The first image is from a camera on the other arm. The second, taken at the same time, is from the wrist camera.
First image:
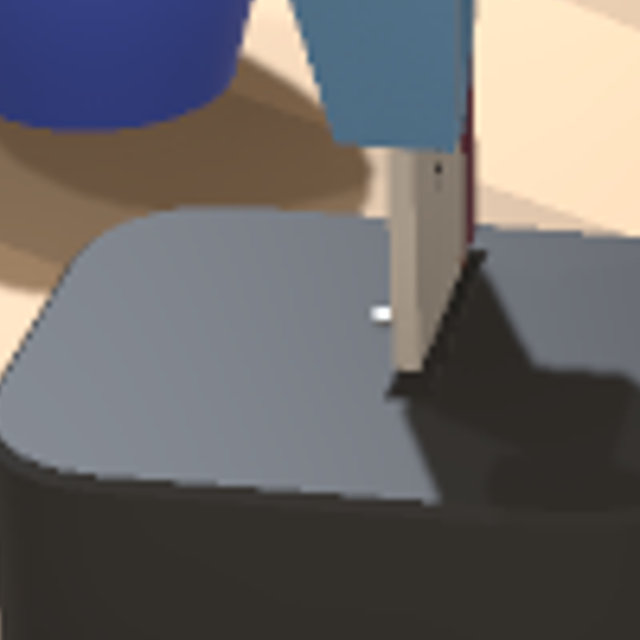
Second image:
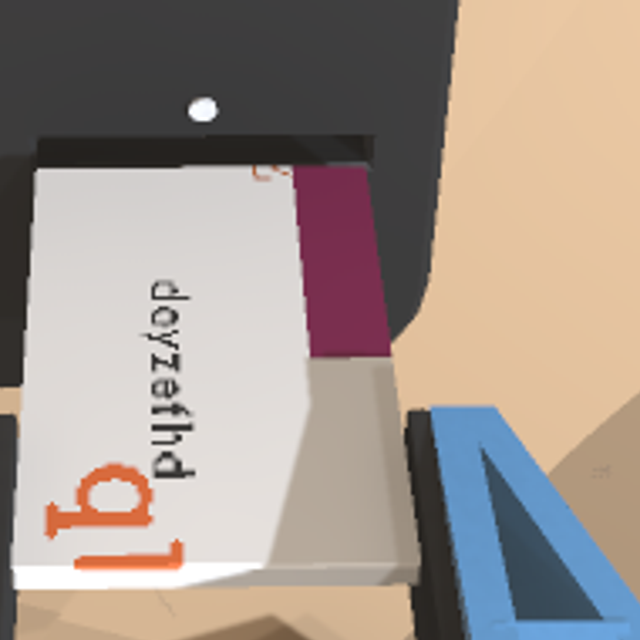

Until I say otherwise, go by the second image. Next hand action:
It's lined up and straight, so slide it straight in.
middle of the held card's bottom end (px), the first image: (436, 298)
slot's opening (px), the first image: (438, 321)
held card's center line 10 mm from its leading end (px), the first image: (433, 192)
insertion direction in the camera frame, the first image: [-0.04, 0.89, 0.45]
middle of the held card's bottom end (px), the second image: (200, 175)
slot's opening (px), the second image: (201, 153)
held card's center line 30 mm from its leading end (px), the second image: (215, 547)
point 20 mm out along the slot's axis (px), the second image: (210, 377)
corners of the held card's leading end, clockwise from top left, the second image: (36, 166), (365, 163), (363, 184), (37, 187)
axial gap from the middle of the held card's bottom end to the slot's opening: 2.3 mm
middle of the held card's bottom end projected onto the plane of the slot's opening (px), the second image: (200, 153)
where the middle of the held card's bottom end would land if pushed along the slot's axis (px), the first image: (437, 322)
